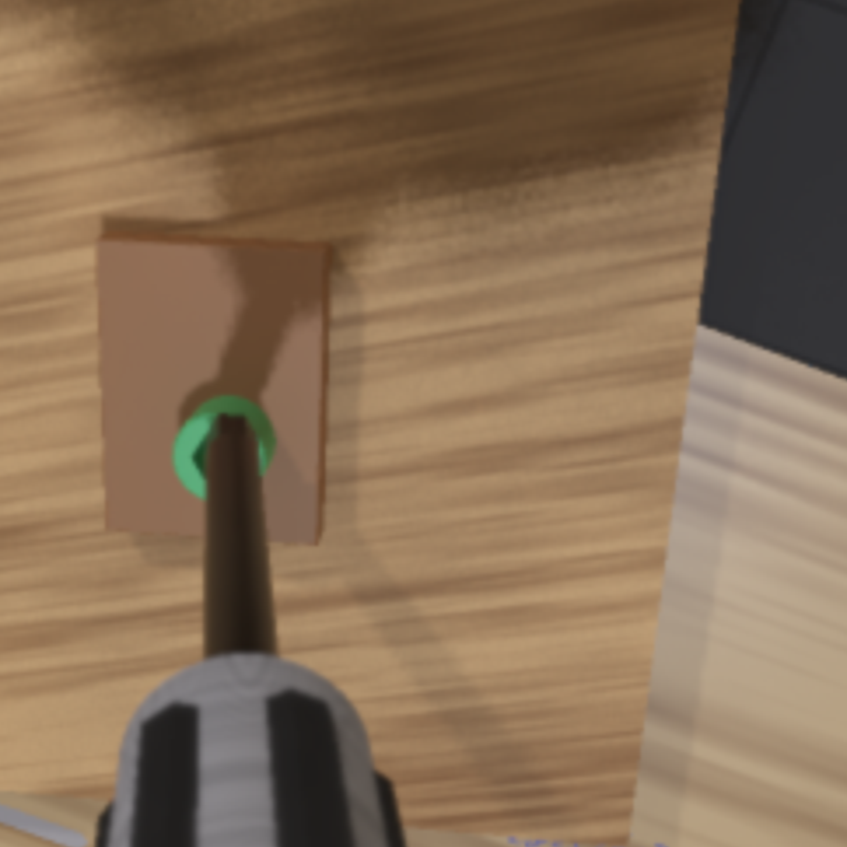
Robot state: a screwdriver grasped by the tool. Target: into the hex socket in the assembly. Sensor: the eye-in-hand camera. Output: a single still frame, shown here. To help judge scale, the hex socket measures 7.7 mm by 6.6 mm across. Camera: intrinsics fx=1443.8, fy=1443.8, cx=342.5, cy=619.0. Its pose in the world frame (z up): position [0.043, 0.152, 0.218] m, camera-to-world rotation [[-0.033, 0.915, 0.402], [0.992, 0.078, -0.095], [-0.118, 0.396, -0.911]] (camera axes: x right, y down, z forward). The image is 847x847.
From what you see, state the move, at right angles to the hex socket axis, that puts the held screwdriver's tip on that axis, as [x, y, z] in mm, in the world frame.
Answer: [4.4, -2.3, 0.0]

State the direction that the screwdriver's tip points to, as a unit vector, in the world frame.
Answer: [-0.02, -0.20, -0.98]

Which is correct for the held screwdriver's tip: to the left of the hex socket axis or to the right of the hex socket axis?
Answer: Right

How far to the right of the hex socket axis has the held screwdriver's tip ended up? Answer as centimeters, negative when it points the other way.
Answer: 0.25

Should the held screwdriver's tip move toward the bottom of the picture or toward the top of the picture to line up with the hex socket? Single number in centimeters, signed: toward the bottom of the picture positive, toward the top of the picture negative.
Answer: 0.43

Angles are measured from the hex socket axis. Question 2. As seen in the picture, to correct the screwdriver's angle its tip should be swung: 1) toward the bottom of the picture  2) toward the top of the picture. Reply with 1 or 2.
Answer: 1

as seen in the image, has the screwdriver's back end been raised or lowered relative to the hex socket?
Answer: it's been lowered.

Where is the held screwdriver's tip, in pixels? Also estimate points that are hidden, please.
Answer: (231,435)

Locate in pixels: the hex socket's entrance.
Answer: (218,459)

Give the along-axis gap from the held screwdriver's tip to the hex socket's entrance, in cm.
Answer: 0.27

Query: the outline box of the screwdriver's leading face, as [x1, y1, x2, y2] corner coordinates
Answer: [210, 415, 252, 453]

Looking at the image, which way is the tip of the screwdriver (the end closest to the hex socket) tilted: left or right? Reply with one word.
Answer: left

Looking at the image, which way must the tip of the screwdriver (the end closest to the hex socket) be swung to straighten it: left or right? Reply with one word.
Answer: right

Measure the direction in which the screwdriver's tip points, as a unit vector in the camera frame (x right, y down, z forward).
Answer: [-0.08, -0.42, 0.90]

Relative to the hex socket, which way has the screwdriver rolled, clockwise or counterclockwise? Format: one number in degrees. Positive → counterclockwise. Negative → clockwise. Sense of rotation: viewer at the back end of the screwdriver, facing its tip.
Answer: -1

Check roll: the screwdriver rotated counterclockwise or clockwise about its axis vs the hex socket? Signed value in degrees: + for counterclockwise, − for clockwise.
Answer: -1

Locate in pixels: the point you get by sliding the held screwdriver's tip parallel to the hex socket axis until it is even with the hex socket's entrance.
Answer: (235,429)

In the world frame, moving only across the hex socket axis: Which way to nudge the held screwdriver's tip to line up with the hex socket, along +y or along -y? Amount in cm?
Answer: 0.23 cm -y
